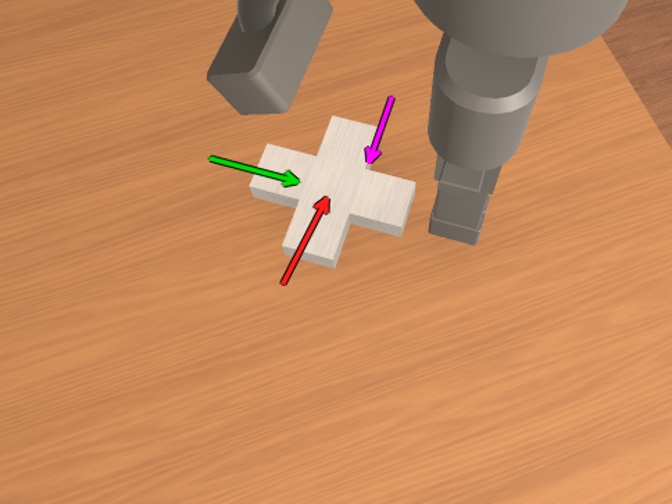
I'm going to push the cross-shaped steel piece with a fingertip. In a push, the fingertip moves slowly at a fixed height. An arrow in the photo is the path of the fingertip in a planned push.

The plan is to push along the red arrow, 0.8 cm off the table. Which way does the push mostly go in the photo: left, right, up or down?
up

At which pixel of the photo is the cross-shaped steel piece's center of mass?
(333, 189)

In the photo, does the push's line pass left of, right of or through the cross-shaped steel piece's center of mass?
Through it

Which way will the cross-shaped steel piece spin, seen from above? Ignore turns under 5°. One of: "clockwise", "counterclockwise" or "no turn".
no turn
